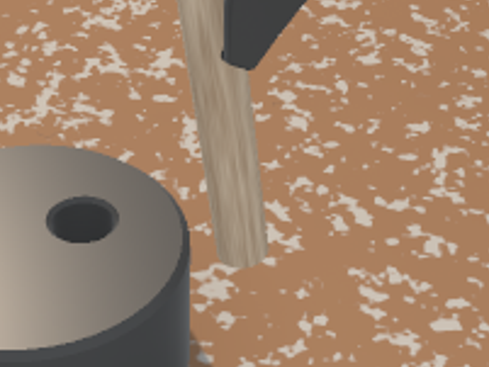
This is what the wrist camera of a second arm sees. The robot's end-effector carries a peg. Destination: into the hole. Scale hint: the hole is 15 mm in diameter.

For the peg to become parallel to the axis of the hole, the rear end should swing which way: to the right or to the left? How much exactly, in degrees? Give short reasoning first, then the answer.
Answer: Lower end at (243, 253)
50 mm back along its center line: (218, 75)
If it were straight, that would be at (251, 69)
The difference has a component of 33.0 px to the left
At about 4.97 px/mm, that's 33.0 / 4.97 = 6.6 mm
Its rear end leans asin(6.6 / 50) = 8° that way, so its lower end points to the right
Answer: 8 degrees right

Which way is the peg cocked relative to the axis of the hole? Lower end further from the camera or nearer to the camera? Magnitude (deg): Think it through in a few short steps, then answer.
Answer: If it were straight, the peg would be seen about 48° from end-on
It's seen about 46° from end-on
Its rear end leans 48 - 46 = 2° nearer to the camera, so its lower end points further from the camera
Answer: 2 degrees further

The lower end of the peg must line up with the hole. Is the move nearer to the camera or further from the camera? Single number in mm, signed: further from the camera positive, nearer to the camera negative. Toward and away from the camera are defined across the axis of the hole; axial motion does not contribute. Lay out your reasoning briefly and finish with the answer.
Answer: Lower end at (243, 253), hole at (82, 219)
Gap along the axis ≈ 0.8 mm
Pushed straight in, it lands at (243, 256)
Its miss has a component of 40.1 px nearer to the camera
Scale that way ≈ 2.82 px/mm
Offset = 40.1 / 2.82 = 14.2 mm
Answer: 14.2

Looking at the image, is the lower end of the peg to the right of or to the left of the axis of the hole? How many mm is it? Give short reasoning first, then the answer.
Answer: Lower end at (243, 253), hole at (82, 219)
Gap along the axis ≈ 0.8 mm
Pushed straight in, it lands at (243, 256)
Its miss has a component of 160.0 px to the right
Scale that way ≈ 4.28 px/mm
Offset = 160.0 / 4.28 = 37.4 mm
Answer: 37.4 mm right

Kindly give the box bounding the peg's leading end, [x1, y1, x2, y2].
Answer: [223, 239, 263, 268]

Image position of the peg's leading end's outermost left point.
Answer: (222, 256)

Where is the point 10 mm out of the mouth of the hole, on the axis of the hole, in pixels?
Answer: (79, 186)

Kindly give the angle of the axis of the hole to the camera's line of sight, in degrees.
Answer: 50

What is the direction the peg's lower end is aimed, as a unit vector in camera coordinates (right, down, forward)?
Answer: [0.09, 0.71, 0.70]
